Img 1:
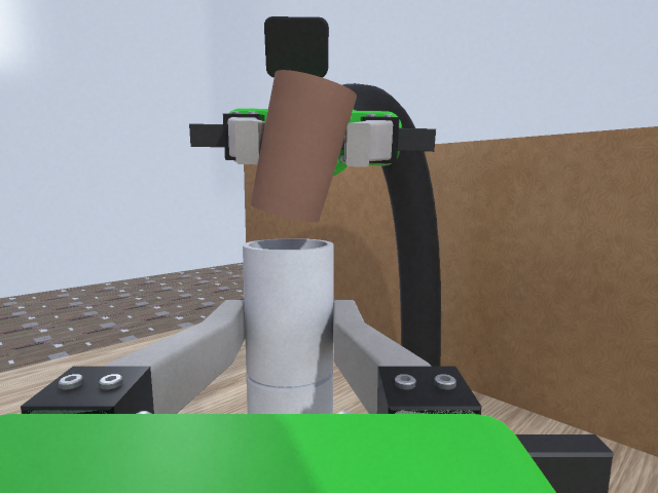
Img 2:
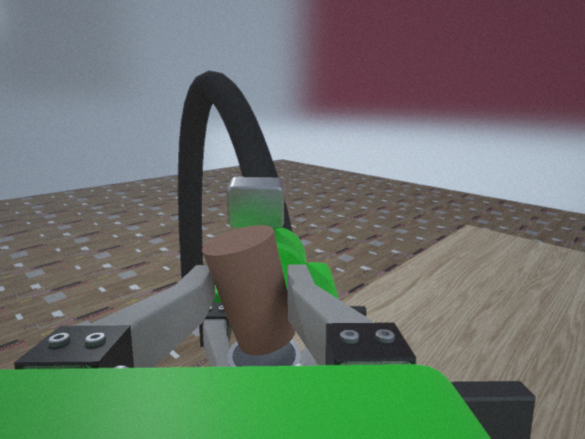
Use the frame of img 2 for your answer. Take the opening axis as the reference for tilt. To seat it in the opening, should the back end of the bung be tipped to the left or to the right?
right
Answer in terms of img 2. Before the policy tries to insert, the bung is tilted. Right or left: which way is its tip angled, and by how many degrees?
Right, 15 degrees
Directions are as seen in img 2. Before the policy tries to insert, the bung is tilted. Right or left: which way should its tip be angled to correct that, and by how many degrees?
Left, 15 degrees
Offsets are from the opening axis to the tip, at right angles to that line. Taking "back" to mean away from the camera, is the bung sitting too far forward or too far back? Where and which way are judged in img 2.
too far forward
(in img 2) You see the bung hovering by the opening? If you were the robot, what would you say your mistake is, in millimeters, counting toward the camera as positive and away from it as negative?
+2.2 mm
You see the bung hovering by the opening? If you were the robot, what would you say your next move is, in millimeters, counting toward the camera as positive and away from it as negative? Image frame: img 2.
-2.2 mm
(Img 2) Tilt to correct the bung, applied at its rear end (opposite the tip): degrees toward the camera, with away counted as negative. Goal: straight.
2°
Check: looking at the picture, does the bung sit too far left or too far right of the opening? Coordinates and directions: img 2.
Too far right
